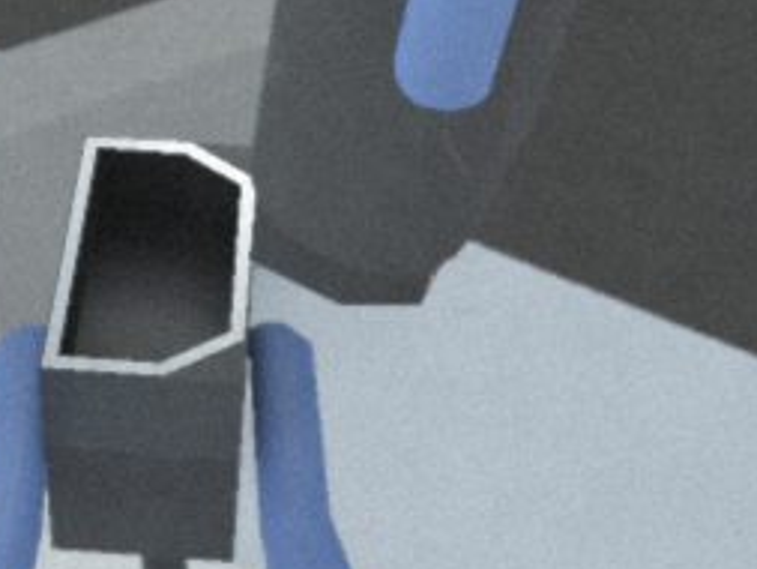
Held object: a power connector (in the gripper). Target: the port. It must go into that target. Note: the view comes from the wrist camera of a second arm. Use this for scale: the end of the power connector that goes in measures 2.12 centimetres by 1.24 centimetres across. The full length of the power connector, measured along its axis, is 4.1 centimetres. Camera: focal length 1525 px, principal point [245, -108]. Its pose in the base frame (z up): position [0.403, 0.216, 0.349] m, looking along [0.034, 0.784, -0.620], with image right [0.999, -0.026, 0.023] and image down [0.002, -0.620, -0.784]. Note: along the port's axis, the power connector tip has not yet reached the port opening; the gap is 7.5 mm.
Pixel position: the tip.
[383, 199]
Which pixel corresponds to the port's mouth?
[157, 249]
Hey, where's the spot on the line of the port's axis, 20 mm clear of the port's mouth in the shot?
[157, 62]
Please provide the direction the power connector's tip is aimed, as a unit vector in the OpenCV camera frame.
[-0.10, 0.76, 0.64]
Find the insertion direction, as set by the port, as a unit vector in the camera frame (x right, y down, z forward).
[-0.03, 0.81, 0.59]
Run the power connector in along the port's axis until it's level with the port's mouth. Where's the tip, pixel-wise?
[375, 265]
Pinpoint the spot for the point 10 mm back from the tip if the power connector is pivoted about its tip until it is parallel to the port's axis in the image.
[396, 104]
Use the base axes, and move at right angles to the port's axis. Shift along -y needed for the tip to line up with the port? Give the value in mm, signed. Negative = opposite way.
-1.6
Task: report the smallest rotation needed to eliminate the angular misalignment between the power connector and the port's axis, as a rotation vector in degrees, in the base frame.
[-4, -4, 0]
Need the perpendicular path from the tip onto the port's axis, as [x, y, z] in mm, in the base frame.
[-17.2, 1.6, 0.2]
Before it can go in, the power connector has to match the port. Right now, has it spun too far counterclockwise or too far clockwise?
clockwise
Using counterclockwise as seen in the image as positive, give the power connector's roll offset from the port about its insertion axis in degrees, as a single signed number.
-24
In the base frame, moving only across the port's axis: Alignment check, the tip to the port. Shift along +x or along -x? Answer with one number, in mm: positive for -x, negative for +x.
+17.2
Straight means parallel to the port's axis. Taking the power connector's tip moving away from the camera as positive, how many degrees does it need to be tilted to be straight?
-3°
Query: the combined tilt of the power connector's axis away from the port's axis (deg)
5°
